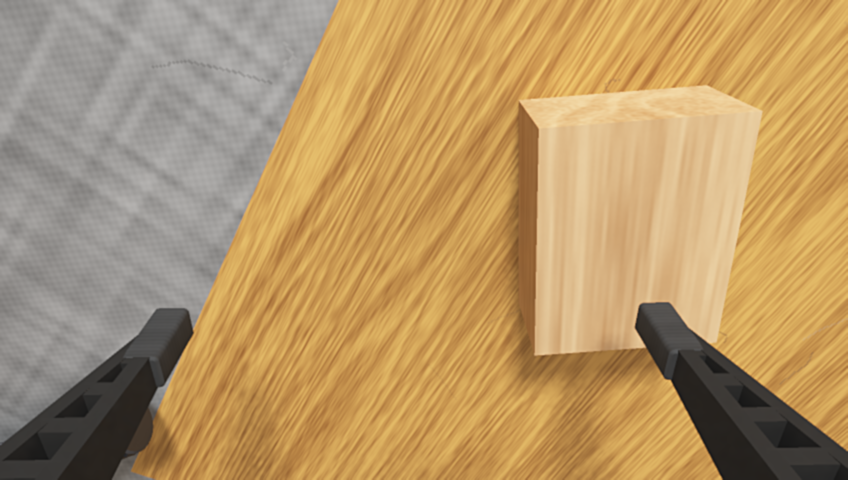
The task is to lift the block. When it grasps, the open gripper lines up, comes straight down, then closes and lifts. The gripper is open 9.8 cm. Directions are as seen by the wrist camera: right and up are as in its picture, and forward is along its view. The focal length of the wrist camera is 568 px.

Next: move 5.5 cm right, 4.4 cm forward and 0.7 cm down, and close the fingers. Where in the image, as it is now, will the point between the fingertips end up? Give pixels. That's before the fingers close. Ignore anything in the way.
[601, 322]

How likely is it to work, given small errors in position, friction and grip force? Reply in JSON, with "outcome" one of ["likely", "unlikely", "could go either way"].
{"outcome": "could go either way"}

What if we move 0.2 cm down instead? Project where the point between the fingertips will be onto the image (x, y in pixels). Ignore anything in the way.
[415, 327]

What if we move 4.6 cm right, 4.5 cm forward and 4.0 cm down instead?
[572, 431]
